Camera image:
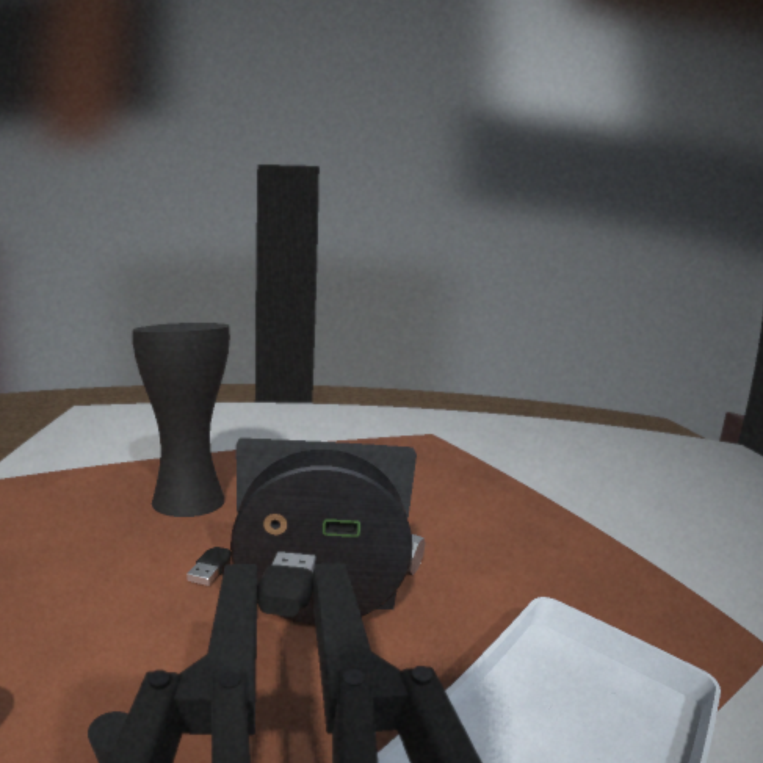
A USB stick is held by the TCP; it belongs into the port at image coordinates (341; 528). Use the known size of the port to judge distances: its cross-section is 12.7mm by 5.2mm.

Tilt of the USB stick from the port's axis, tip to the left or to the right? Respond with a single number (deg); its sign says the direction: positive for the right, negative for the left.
6
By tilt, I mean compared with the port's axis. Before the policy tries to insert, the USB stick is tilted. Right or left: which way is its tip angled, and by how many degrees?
Right, 6 degrees
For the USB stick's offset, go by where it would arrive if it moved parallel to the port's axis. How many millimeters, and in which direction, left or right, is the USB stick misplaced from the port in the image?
15.4 mm, left
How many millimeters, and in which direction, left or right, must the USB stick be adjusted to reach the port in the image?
15.4 mm, right
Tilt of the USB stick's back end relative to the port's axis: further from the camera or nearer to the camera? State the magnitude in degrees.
nearer, 6 deg
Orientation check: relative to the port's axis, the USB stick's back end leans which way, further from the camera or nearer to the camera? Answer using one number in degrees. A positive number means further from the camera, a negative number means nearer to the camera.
-6
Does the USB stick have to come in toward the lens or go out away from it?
out
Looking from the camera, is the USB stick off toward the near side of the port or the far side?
Near side
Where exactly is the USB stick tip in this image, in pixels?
[296, 559]
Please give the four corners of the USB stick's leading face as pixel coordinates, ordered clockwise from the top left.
[277, 551], [315, 555], [314, 568], [277, 564]
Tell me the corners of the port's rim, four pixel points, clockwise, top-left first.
[325, 521], [358, 523], [357, 534], [324, 533]
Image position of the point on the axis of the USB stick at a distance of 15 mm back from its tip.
[288, 581]
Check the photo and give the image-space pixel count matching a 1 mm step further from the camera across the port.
2.3
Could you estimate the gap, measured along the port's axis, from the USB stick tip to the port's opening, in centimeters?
3.77 cm
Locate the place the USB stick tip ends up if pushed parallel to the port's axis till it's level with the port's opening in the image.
[301, 508]
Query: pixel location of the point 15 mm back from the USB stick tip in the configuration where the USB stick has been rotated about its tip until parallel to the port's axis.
[293, 586]
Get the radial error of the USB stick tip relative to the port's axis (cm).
1.73 cm
